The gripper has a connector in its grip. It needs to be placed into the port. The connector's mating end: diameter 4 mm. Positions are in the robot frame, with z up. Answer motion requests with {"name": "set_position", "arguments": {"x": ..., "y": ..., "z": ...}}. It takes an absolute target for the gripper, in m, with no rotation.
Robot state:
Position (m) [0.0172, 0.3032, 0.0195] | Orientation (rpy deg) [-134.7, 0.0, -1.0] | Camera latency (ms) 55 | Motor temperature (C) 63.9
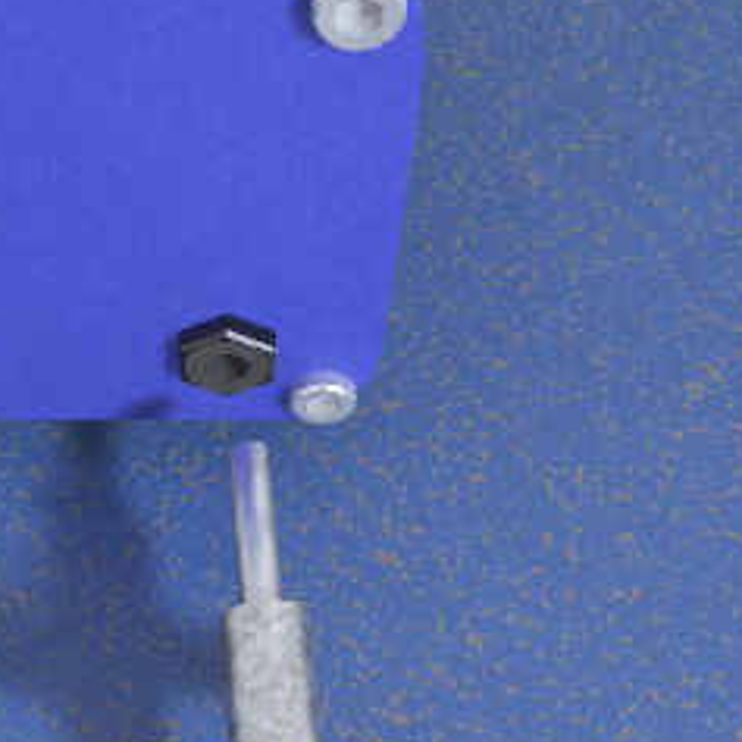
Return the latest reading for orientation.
[-134.7, 0.0, -1.0]
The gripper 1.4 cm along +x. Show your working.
Now at [0.0172, 0.3032, 0.0195]
Move by [0.0140, 0.0000, 0.0000]
x: 0.0172 + 0.0140 = 0.0312
y: 0.3032 + 0.0000 = 0.3032
z: 0.0195 + 0.0000 = 0.0195
Final answer: {"name": "set_position", "arguments": {"x": 0.0312, "y": 0.3032, "z": 0.0195}}
